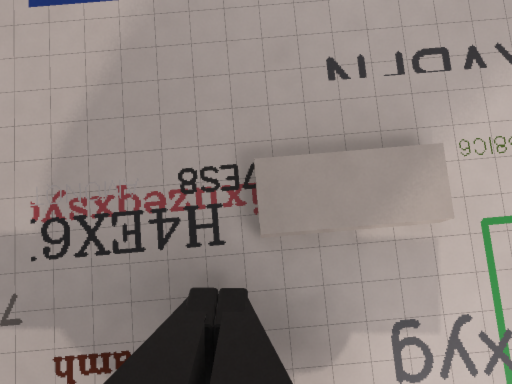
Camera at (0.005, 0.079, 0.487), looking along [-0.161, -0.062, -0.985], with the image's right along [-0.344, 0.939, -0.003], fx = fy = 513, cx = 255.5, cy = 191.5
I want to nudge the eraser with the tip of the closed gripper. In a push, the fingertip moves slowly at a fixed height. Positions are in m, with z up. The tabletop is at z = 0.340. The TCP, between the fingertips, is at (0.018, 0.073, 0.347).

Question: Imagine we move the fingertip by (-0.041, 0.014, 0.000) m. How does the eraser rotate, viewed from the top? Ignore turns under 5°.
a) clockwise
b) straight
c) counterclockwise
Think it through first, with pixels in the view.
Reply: The push goes from (219, 321) to (317, 196).
In the view, it goes mostly up.
The center of mass is at (349, 191).
The push's line passes left of the center of mass.
Pushing up, left of the center of mass, turns it clockwise.
Answer: a
